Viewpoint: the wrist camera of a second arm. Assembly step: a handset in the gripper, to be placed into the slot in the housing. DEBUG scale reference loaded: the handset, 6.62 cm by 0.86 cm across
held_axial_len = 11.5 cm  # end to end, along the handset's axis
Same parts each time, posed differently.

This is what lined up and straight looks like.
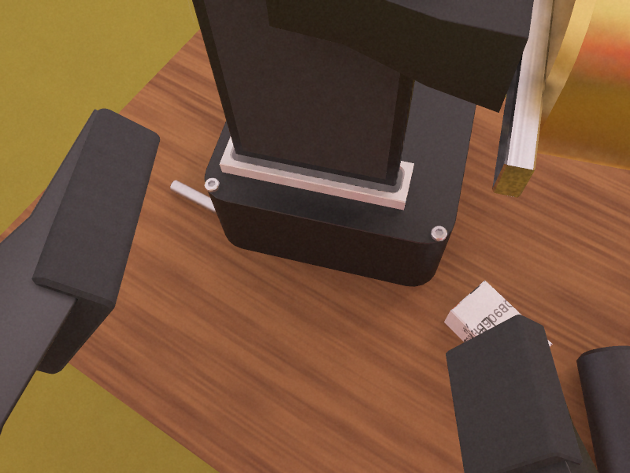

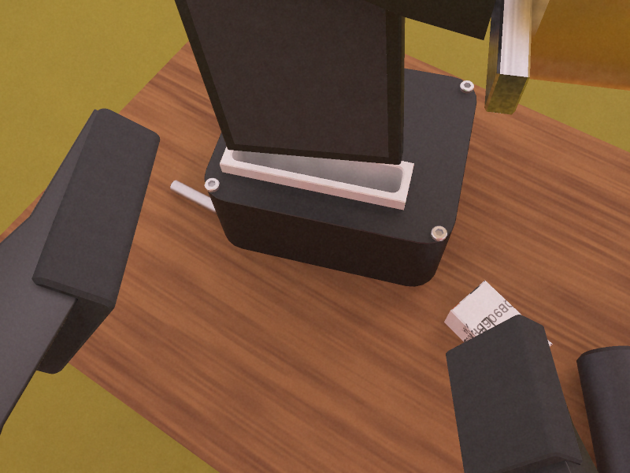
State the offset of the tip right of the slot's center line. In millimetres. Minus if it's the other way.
-1
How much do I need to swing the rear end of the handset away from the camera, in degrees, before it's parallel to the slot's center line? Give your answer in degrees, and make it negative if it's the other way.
-9
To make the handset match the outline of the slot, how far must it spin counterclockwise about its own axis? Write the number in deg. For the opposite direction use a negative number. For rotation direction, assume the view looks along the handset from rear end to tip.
-3
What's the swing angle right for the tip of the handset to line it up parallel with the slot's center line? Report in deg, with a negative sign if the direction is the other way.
-4
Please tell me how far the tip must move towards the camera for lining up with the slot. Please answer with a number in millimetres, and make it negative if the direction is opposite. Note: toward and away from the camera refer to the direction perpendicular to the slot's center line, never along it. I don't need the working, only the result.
-5
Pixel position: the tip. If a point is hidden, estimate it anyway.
(313, 151)
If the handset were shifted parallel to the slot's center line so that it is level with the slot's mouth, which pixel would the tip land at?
(315, 174)
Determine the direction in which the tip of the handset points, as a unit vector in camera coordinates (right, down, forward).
[0.11, 0.56, 0.82]

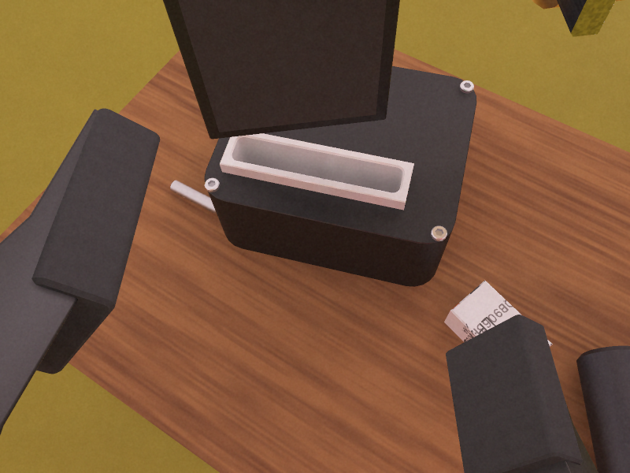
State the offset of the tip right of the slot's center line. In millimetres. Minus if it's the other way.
-6
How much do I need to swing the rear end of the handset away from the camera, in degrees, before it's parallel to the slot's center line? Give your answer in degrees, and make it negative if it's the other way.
0
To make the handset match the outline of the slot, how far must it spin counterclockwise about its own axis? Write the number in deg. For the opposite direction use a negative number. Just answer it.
-21
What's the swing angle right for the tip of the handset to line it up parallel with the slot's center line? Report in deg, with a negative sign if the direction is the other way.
0
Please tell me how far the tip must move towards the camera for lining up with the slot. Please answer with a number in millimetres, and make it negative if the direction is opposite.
6
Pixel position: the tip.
(297, 122)
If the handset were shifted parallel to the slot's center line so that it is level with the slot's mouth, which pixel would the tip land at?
(300, 151)
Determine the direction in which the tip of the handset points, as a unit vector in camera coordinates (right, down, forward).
[0.03, 0.44, 0.90]

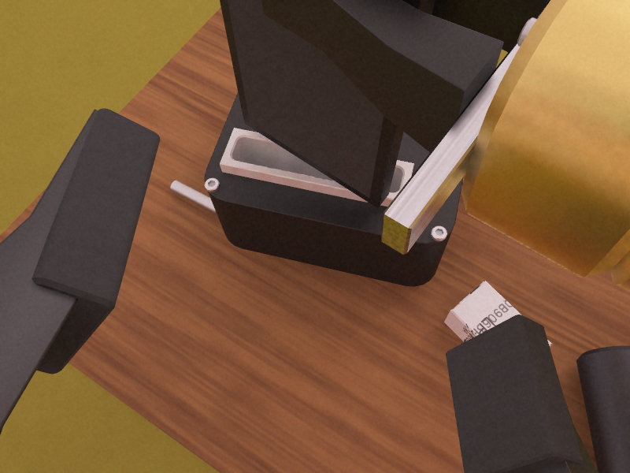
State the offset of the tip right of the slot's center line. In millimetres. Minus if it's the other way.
-1
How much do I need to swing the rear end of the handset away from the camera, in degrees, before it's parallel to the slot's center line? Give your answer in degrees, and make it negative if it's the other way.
2
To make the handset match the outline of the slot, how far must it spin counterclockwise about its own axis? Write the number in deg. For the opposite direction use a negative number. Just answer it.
22
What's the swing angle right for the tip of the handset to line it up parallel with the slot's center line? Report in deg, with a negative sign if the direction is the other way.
2
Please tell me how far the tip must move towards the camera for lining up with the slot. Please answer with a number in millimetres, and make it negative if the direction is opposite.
0
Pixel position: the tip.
(314, 158)
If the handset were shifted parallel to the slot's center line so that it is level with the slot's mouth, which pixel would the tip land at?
(314, 162)
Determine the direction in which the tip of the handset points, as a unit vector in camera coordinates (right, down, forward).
[0.00, 0.40, 0.92]
